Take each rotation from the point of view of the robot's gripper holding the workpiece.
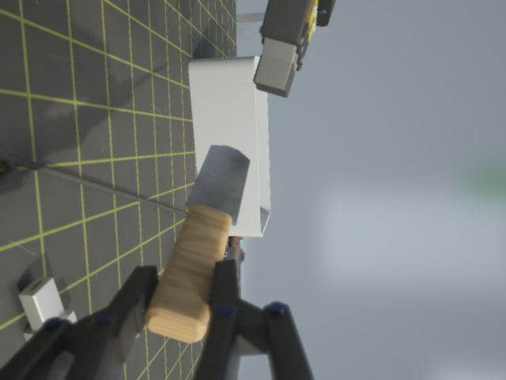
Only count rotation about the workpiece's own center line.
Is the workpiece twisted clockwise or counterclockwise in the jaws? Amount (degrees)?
clockwise, 25 degrees
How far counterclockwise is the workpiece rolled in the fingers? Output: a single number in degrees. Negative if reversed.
-25
